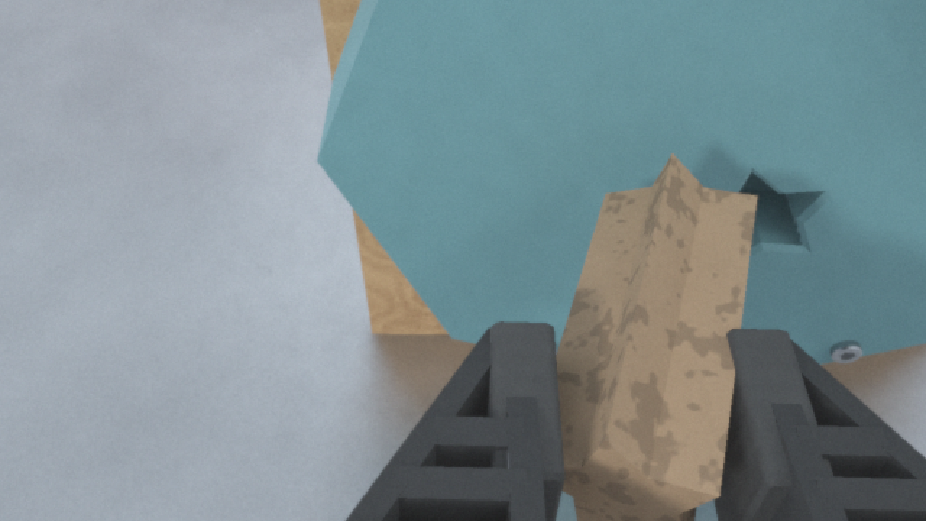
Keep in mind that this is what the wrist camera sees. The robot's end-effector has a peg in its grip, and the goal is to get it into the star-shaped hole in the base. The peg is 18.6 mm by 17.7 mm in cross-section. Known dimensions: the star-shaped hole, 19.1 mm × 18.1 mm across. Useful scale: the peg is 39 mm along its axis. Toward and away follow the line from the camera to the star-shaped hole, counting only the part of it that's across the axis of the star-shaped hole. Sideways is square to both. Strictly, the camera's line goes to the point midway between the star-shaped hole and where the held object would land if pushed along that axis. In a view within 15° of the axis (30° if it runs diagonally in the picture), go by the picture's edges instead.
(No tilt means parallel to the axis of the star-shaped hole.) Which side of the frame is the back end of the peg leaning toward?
Left
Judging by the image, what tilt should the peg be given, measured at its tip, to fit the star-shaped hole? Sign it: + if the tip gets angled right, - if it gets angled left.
-16°
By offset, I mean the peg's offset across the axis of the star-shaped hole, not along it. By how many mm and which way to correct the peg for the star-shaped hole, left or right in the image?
9 mm right
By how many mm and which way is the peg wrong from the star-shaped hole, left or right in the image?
9 mm left
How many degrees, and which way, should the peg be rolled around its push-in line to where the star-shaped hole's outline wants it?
2° counterclockwise.
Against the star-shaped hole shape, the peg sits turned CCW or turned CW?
CW
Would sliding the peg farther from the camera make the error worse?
No
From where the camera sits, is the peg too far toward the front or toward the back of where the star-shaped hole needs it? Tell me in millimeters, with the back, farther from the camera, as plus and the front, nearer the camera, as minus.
-17 mm
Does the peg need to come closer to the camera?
No.
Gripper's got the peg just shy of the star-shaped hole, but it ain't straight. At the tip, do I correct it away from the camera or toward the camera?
Toward
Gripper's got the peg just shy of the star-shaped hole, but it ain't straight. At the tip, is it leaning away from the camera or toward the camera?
Away
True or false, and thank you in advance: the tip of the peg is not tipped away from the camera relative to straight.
False
